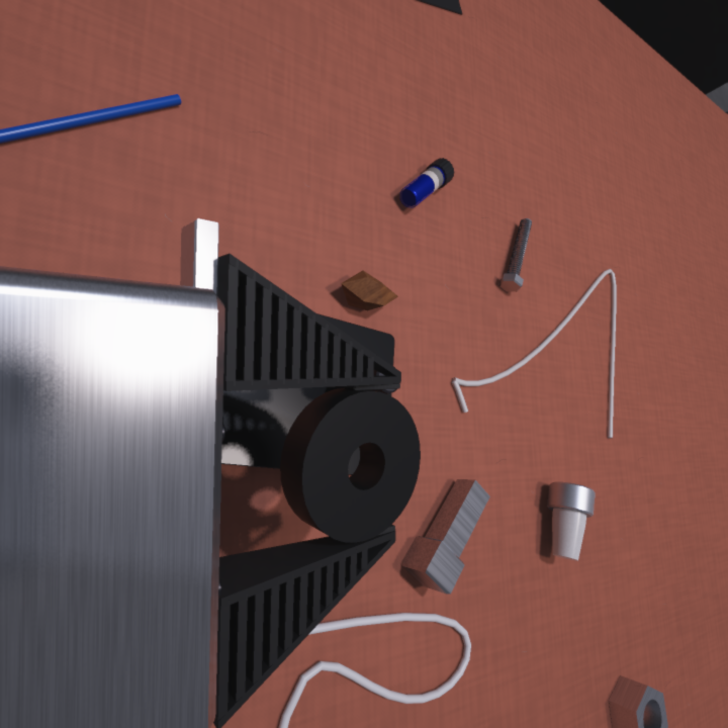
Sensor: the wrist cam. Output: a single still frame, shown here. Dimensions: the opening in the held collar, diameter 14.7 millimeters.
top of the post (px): (389, 378)
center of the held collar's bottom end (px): (342, 458)
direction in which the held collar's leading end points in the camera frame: [-0.62, -0.04, 0.78]
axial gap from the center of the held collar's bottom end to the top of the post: 12 mm
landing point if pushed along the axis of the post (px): (325, 458)
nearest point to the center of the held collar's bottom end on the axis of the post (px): (408, 373)
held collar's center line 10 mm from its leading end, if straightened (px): (358, 457)
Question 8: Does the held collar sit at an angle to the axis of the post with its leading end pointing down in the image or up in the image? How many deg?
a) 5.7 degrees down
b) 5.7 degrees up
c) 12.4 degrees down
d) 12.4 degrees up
d
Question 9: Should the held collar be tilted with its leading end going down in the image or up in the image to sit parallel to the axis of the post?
down
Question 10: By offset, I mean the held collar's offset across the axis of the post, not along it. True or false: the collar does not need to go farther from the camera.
False
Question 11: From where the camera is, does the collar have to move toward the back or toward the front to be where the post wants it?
back
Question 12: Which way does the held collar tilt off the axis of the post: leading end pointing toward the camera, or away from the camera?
toward
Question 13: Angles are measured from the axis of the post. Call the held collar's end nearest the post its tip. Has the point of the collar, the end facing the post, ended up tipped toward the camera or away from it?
Toward the camera
